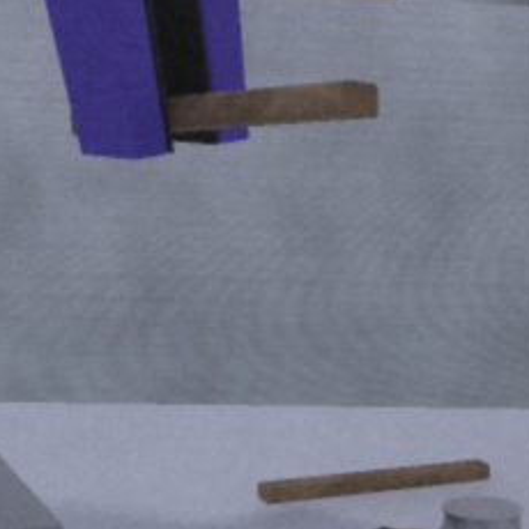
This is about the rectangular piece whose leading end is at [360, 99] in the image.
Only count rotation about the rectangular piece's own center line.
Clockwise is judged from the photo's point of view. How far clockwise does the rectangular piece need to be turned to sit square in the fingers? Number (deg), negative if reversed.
-11
